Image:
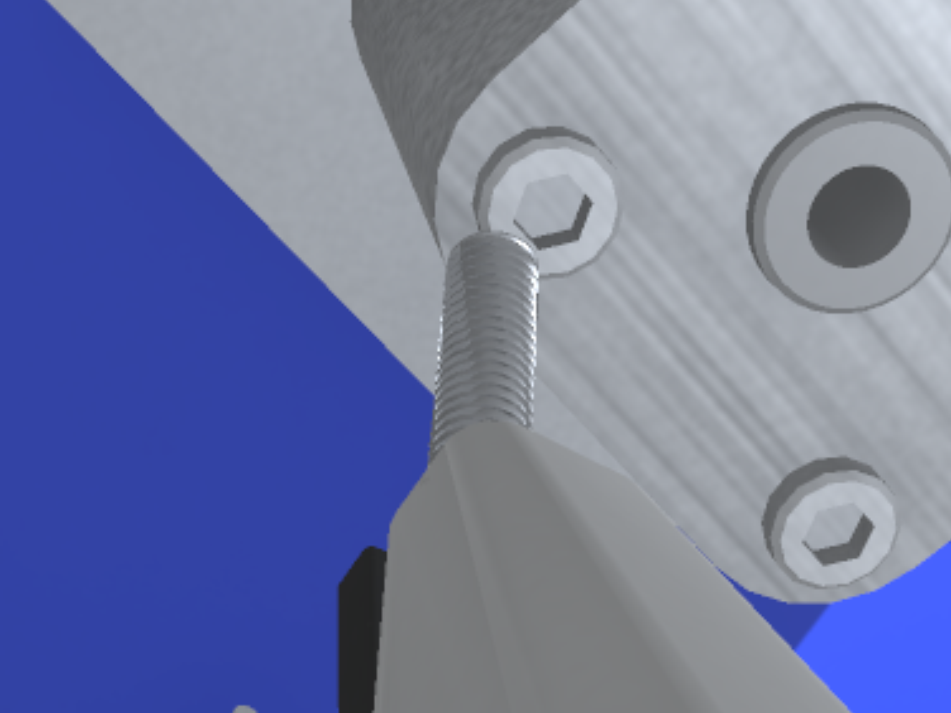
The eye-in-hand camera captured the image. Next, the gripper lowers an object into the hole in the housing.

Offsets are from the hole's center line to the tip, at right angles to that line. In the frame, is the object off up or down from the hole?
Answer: down
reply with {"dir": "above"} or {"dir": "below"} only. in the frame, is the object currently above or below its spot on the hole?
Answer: {"dir": "below"}
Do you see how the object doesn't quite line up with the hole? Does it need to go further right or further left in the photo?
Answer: It needs to go further right.
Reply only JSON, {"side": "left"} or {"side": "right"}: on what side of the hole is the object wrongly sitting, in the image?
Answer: {"side": "left"}
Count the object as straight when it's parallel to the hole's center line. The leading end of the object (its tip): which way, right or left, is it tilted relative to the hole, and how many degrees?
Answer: Right, 10.6°
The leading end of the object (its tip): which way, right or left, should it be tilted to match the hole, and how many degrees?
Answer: Left, 10.6°
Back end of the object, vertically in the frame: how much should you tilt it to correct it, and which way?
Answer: 20.5°, up
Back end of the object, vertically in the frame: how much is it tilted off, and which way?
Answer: 20.5°, down
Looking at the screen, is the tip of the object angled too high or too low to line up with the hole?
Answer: Too high
